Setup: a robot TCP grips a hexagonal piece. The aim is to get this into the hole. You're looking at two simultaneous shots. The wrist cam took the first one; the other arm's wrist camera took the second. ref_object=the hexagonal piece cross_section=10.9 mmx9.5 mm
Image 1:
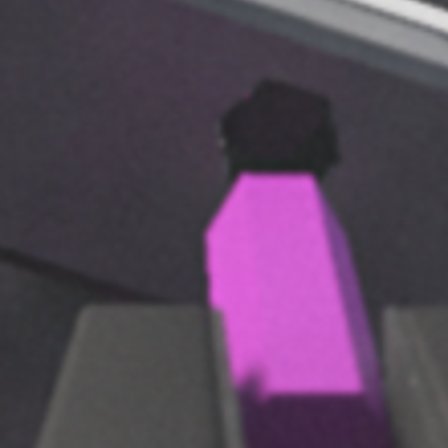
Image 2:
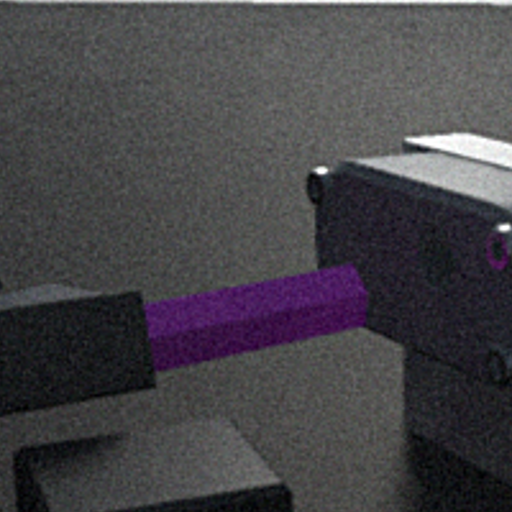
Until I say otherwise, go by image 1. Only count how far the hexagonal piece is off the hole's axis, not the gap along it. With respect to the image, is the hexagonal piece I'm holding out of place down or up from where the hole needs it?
down
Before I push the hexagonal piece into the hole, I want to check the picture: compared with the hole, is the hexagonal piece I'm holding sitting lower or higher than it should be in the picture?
lower
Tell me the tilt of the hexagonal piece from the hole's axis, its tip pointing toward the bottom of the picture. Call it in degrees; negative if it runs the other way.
-2
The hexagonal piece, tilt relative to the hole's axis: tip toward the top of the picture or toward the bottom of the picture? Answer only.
Up
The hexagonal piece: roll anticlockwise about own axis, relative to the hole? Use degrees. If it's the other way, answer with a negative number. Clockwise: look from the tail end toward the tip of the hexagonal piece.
18
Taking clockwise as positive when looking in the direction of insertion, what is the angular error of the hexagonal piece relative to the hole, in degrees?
-18°
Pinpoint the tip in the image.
[276, 234]
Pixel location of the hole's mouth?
[279, 141]
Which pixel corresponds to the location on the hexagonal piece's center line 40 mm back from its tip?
[308, 431]
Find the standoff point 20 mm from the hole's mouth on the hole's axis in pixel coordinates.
[296, 200]
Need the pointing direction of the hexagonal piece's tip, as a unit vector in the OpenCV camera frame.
[-0.02, -0.05, 1.00]
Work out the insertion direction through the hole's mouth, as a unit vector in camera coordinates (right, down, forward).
[-0.03, -0.01, 1.00]
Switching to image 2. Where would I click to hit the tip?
[350, 296]
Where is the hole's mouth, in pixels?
[435, 256]
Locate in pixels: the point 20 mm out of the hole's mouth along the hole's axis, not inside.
[318, 273]
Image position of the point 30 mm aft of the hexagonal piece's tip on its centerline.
[154, 337]
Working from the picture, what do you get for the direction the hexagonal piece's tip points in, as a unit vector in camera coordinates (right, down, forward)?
[0.77, -0.16, 0.62]
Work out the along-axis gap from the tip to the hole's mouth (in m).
0.015 m
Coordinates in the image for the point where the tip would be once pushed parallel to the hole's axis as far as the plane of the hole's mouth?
[435, 283]
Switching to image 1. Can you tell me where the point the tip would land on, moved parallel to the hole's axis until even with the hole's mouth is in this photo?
[265, 188]
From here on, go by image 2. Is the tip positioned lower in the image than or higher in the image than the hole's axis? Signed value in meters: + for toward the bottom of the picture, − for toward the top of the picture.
0.004
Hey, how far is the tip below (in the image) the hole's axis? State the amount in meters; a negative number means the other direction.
0.004
